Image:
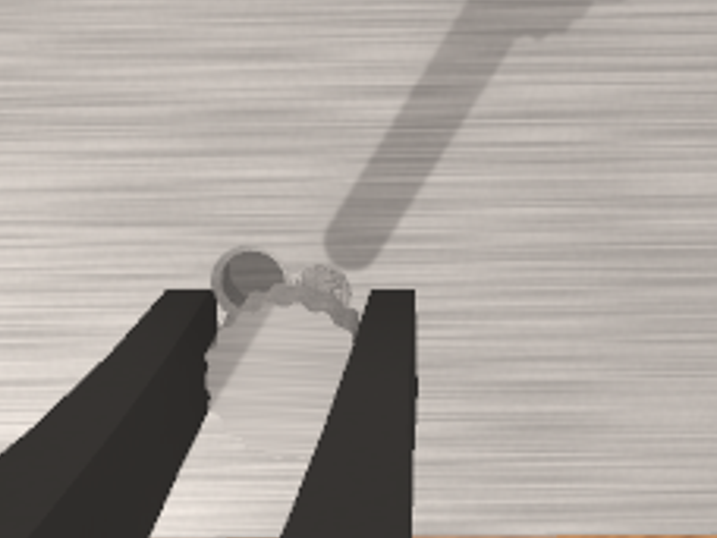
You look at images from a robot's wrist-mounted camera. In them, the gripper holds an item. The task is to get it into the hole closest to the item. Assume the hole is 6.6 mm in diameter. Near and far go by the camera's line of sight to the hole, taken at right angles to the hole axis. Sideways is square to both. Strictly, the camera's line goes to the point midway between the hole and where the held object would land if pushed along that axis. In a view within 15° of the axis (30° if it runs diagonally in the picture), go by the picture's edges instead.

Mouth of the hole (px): [251, 284]
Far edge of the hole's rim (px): [237, 310]
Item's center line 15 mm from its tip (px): [303, 341]
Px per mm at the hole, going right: 9.9
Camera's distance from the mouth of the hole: 16.7 cm
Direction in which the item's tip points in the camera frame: [-0.01, -0.33, 0.95]
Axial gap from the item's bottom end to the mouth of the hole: 3 mm
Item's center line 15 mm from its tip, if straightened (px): [298, 341]
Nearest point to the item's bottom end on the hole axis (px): [246, 293]

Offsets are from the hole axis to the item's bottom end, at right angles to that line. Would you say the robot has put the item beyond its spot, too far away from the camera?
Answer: No

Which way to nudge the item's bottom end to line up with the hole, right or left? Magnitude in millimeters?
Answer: 7 mm left
